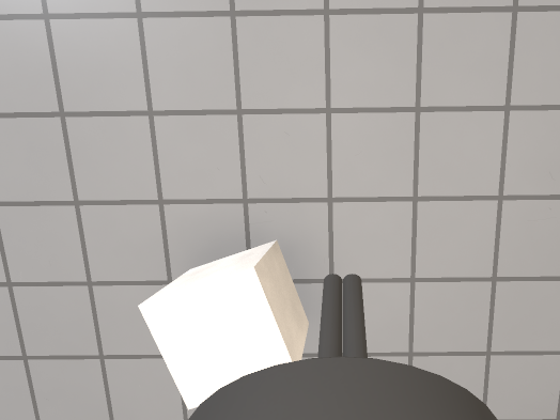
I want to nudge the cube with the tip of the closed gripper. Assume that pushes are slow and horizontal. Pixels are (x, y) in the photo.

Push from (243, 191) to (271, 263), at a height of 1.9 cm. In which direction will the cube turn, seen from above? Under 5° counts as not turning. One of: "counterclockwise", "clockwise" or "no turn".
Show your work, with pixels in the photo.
In the photo, it goes mostly down.
The center of mass is at (237, 315). Projected to the push's height, it's at (242, 308).
The push's line passes right of the center of mass.
Pushing down, right of the center of mass, turns it clockwise.
Answer: clockwise
